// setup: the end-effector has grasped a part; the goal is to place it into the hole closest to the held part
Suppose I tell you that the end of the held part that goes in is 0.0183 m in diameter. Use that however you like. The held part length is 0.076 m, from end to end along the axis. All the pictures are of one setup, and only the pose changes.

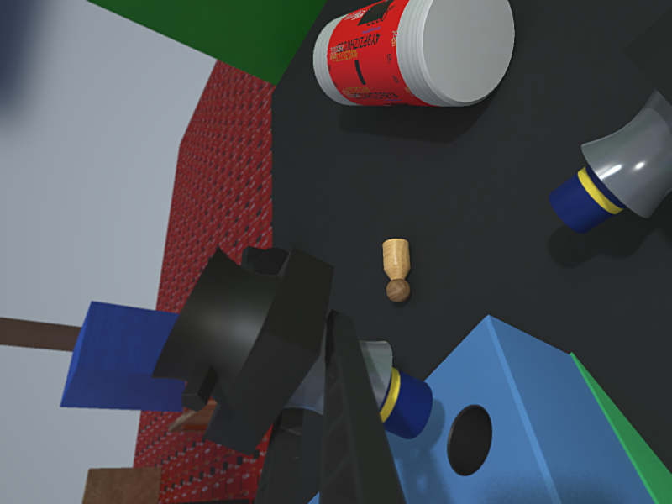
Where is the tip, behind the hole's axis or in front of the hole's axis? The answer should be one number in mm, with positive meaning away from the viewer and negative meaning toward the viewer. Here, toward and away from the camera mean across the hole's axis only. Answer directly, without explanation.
2.2

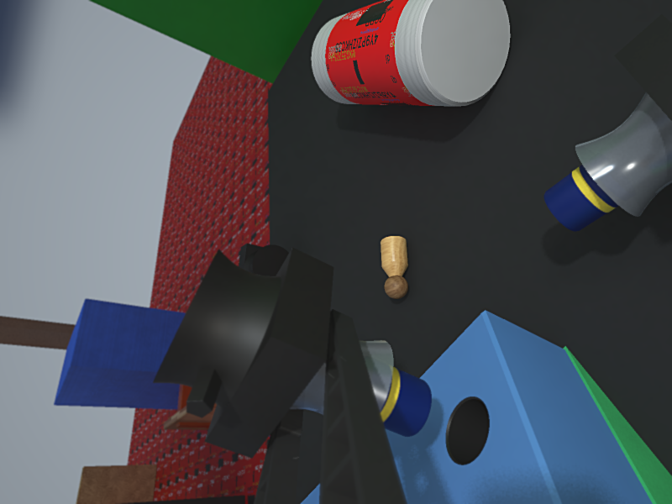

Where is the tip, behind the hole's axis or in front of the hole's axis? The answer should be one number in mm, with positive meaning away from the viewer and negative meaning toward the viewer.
0.0

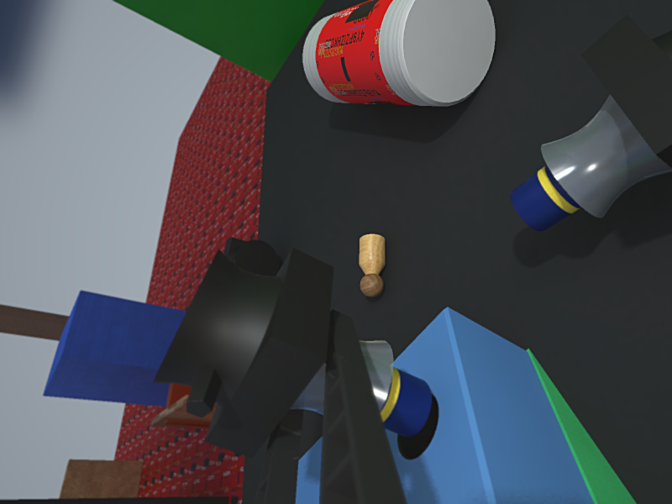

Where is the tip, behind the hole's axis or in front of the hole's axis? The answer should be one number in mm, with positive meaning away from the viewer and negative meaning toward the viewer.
-2.9

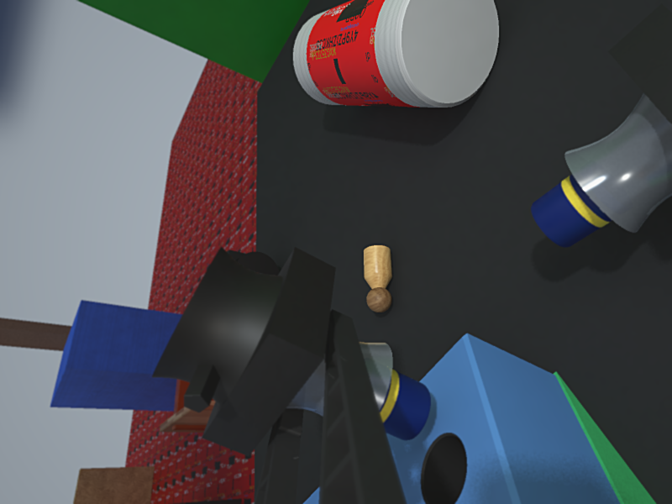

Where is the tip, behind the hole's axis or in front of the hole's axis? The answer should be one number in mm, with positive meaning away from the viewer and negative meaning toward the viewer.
9.1

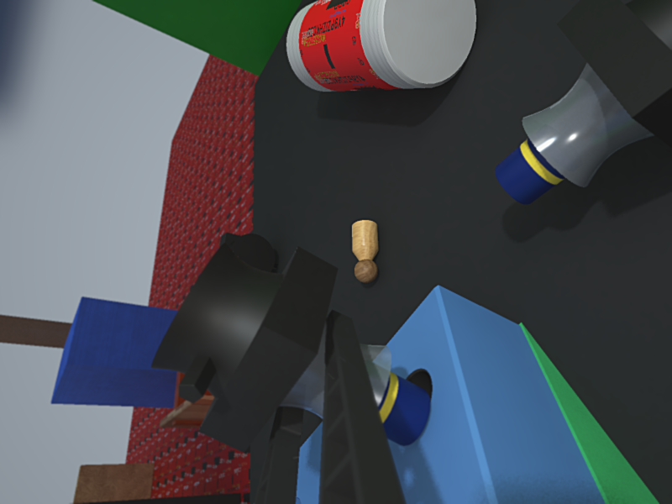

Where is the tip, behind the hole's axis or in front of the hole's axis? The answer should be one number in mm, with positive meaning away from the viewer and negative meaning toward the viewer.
-6.2

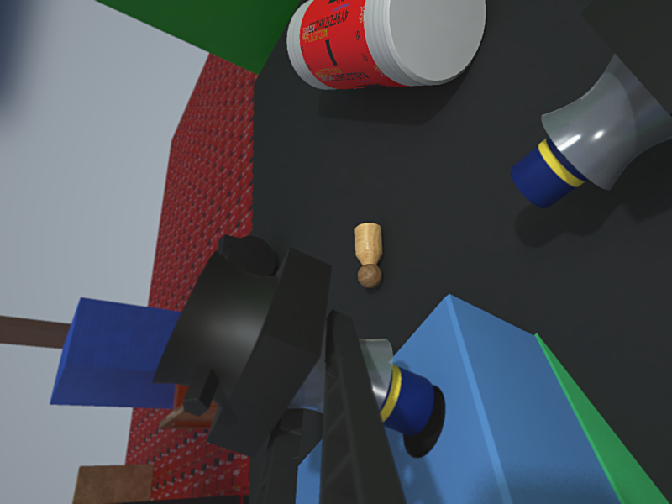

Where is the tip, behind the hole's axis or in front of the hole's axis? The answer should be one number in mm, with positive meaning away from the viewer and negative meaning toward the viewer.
3.9

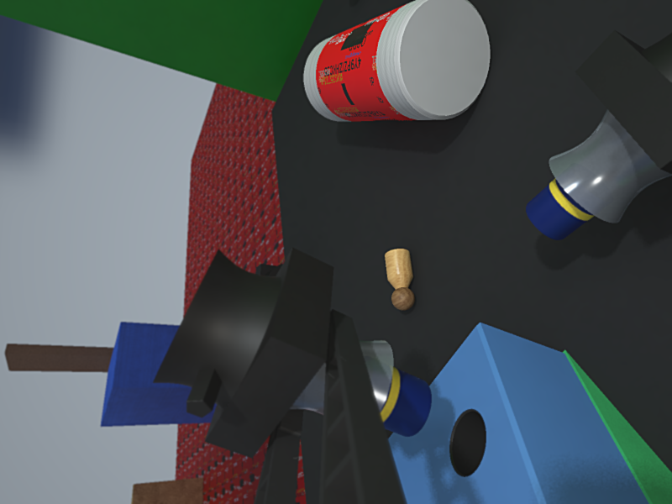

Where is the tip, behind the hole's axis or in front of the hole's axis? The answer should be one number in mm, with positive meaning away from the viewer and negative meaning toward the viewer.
-8.1
